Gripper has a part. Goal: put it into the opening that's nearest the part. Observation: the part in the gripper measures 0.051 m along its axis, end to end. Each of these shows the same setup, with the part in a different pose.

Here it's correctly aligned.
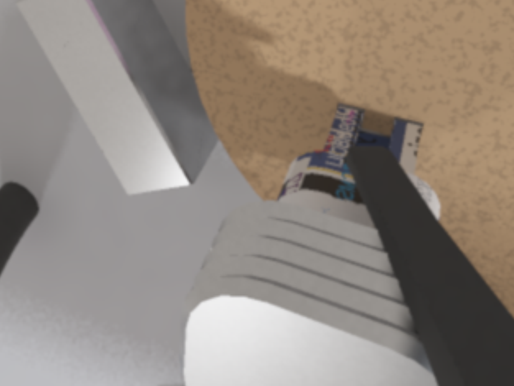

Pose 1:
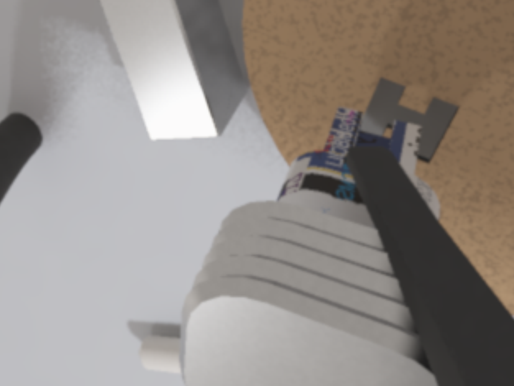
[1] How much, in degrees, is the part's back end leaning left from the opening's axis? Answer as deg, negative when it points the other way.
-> -1

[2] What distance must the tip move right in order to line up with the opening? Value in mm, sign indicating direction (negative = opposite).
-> 4.2

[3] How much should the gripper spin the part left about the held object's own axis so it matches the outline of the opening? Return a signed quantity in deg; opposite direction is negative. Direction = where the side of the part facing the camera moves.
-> -10

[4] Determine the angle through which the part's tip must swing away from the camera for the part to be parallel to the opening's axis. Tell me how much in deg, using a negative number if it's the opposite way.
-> 1

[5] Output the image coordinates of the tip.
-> (372, 145)

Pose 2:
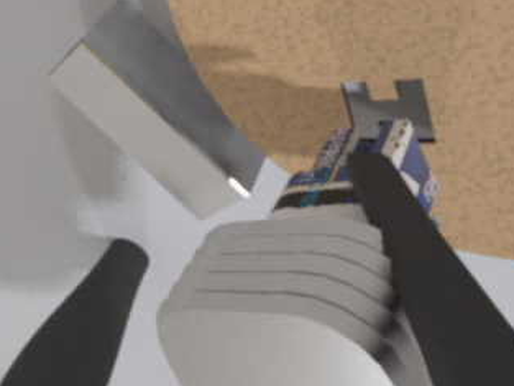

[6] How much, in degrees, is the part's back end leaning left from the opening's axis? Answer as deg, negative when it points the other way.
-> 6

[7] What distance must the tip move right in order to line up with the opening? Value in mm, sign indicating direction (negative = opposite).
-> -1.0

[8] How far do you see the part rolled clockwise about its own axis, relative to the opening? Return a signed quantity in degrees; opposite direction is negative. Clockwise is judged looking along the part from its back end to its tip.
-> -11

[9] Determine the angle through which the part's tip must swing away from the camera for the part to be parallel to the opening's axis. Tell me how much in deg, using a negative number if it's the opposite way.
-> -4

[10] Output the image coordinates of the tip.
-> (384, 155)

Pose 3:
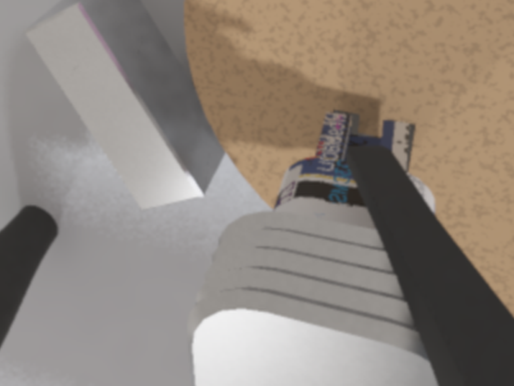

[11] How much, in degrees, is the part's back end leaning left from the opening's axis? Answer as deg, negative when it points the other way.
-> -2

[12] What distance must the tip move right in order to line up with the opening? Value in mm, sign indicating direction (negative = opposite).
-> 0.8

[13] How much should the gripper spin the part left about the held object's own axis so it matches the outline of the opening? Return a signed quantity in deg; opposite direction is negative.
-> -2

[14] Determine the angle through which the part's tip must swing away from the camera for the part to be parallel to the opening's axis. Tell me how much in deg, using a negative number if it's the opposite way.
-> 0

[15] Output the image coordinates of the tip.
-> (365, 147)
